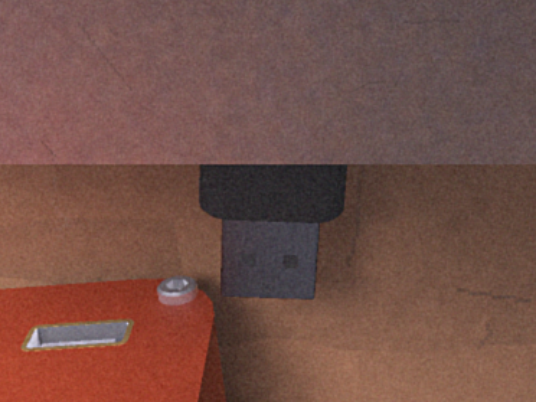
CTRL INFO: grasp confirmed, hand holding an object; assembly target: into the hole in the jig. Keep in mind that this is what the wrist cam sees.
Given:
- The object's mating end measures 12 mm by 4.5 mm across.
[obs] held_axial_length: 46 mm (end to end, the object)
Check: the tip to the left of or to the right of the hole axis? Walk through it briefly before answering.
Tip at (267, 289), hole at (78, 334)
Gap along the axis ≈ 3.0 mm
Pushed straight in, it lands at (269, 309)
Its miss has a component of 193.4 px to the right
Scale that way ≈ 7.81 px/mm
Offset = 193.4 / 7.81 = 24.8 mm
=> Right
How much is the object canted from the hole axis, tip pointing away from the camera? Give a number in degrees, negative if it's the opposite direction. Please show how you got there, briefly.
If it were straight, the object would be seen about 62° from end-on
It's seen about 57° from end-on
Its back end leans 62 - 57 = 5° nearer to the camera, so its tip points further from the camera
=> 5
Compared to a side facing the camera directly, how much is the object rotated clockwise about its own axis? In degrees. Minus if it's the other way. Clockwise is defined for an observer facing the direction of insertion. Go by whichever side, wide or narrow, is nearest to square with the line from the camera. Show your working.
Across its tip, its midline runs from (220, 287) to (314, 291)
Square to the camera, that would run from (221, 287) to (314, 291)
So it's rolled about 1° anticlockwise
=> -1
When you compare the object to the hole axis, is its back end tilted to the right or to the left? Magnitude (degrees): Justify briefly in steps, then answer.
Tip at (267, 289)
10 mm back along its center line: (270, 221)
If it were straight, that would be at (259, 218)
The difference has a component of 9.9 px to the right
At about 7.97 px/mm, that's 9.9 / 7.97 = 1.2 mm
Its back end leans asin(1.2 / 10) = 7° that way, so its tip points to the left
=> Right, 7°
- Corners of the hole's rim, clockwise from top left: (36, 328), (128, 321), (121, 342), (25, 348)
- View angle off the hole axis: 61°
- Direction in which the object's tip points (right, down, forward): [-0.04, 0.91, 0.42]
